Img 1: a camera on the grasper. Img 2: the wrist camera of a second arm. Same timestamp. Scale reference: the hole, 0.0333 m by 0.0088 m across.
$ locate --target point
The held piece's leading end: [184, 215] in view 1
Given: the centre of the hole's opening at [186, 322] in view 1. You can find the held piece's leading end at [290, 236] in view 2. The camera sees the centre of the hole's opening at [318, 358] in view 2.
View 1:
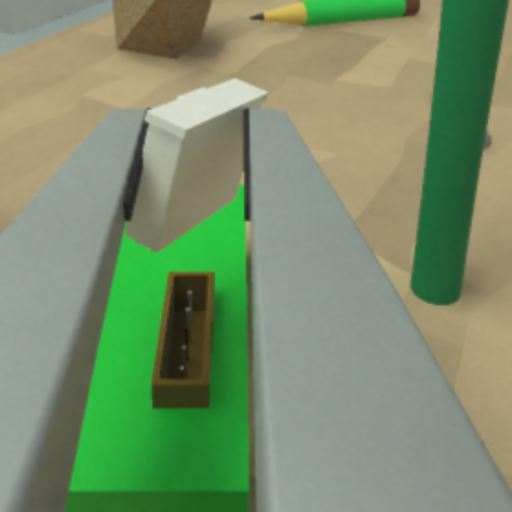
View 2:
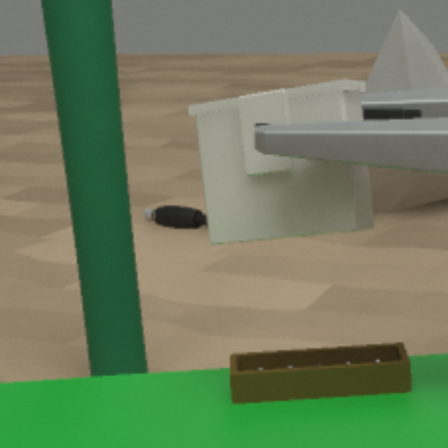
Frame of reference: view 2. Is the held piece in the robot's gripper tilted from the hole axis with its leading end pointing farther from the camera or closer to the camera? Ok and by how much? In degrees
Closer, 14°
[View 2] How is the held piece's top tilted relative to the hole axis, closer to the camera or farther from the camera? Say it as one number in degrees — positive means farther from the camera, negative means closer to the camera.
14
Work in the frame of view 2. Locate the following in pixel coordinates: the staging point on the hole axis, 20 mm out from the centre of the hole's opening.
[313, 264]
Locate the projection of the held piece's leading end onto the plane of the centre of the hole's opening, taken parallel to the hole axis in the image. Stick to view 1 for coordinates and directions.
[187, 309]
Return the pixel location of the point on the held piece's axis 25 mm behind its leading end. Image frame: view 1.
[210, 113]
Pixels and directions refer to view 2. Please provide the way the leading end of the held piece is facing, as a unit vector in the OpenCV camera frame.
[0.11, 0.99, 0.08]
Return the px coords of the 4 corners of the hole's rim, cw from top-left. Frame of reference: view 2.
[237, 355], [397, 345], [402, 360], [236, 371]
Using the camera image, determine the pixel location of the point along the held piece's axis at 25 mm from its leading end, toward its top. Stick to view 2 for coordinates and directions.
[276, 109]
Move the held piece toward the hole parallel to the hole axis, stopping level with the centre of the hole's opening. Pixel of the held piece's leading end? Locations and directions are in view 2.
[298, 359]
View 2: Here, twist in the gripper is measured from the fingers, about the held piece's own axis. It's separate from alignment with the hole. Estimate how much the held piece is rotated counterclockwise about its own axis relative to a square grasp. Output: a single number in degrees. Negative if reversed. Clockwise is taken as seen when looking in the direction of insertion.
-29
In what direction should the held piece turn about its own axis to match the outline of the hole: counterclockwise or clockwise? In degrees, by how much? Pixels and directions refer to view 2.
Counterclockwise, 30°
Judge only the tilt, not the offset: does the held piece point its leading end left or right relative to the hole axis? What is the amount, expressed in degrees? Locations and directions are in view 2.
Right, 3°
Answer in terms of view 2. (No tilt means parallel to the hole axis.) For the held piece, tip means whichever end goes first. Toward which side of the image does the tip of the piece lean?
Right
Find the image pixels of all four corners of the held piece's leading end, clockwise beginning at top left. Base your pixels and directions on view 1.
[122, 235], [207, 184], [236, 198], [156, 254]
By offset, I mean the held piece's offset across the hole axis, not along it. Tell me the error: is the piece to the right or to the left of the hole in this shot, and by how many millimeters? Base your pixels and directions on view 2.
To the left, 4.2 millimeters
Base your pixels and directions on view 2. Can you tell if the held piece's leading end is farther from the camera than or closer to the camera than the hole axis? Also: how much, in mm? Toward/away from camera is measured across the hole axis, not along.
Closer, 0.1 mm
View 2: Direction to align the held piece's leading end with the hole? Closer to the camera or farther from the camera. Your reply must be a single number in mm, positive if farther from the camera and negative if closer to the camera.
0.1
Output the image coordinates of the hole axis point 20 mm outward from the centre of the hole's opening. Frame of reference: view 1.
[183, 249]
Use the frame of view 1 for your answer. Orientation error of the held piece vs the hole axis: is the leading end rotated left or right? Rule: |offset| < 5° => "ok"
Left
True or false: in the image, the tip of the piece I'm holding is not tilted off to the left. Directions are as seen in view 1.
False
